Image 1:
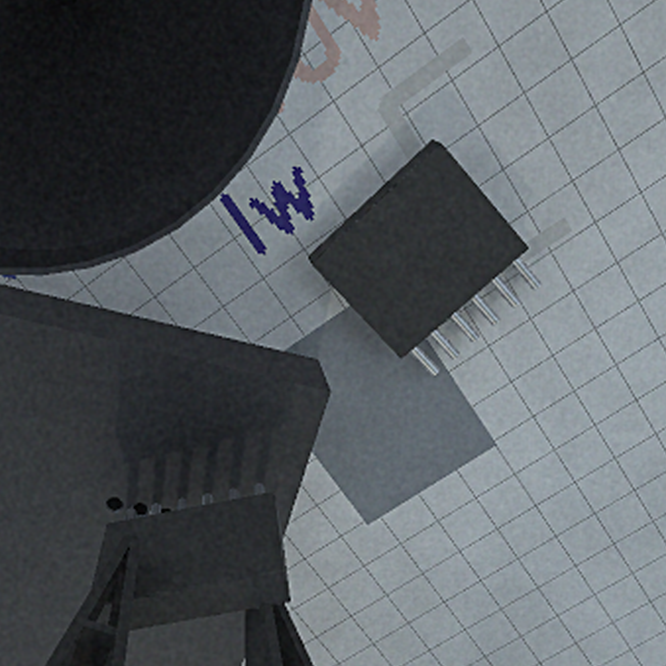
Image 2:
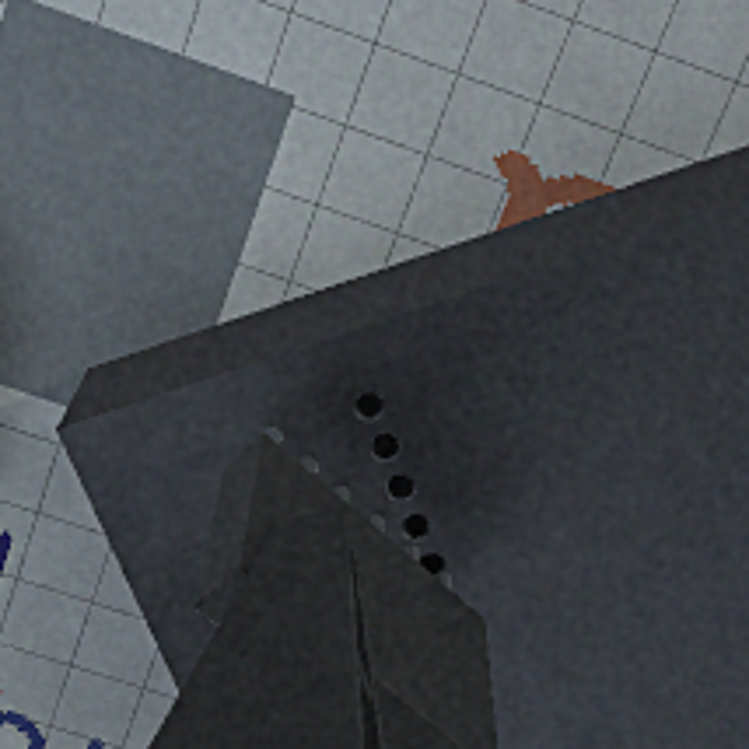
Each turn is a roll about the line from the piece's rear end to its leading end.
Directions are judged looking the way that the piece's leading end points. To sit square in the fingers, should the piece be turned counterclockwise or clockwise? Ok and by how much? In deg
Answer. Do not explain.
Clockwise, 31°
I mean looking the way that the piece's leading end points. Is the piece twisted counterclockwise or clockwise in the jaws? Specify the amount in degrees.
Counterclockwise, 31°
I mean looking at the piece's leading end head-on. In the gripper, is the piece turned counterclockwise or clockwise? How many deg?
Clockwise, 31°
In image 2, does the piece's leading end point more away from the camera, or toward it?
Away
